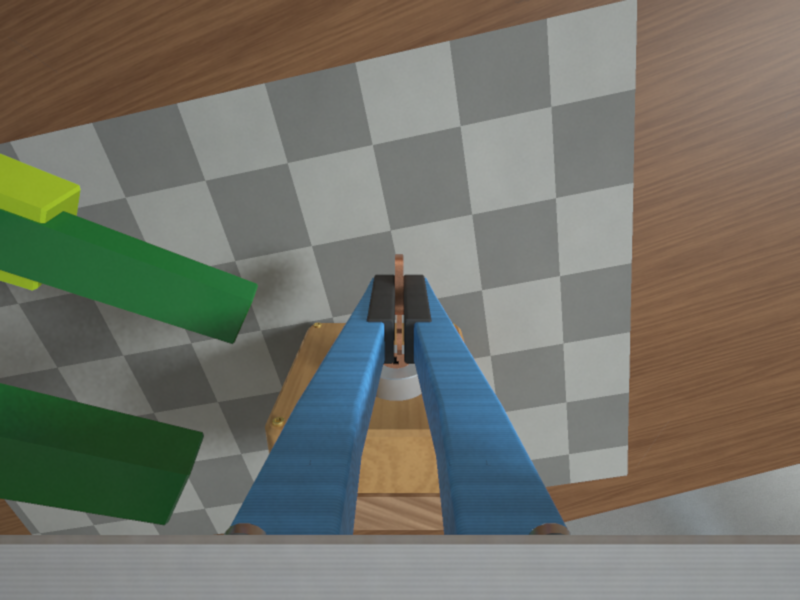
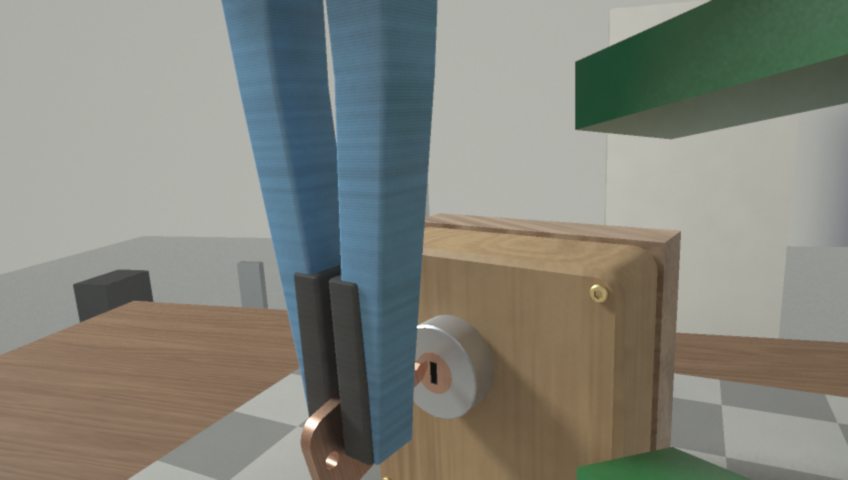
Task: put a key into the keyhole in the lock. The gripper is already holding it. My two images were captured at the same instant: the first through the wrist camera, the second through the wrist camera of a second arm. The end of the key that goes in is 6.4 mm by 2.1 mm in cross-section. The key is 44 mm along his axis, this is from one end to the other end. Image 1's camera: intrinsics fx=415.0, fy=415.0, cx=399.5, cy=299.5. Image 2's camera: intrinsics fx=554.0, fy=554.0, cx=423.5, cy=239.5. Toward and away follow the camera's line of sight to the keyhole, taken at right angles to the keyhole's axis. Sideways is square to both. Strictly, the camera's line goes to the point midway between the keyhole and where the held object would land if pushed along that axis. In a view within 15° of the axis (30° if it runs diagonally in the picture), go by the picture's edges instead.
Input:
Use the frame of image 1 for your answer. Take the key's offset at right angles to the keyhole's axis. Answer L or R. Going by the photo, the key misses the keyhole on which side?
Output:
R
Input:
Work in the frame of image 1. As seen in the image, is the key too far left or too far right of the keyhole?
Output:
Too far right
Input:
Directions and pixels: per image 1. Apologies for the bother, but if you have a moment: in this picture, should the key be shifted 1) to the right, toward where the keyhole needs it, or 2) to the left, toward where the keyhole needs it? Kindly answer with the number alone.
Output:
2
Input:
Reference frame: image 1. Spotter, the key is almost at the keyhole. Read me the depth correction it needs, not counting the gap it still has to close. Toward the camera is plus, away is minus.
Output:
-4 mm
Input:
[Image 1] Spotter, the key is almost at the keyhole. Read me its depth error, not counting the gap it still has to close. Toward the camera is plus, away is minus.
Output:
+4 mm
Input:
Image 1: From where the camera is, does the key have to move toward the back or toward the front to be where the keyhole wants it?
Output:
back
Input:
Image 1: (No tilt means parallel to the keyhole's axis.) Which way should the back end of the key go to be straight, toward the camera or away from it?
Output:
Toward the camera, by 13°.
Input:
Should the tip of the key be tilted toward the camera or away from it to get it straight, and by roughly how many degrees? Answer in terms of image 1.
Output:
Away from the camera, 13°
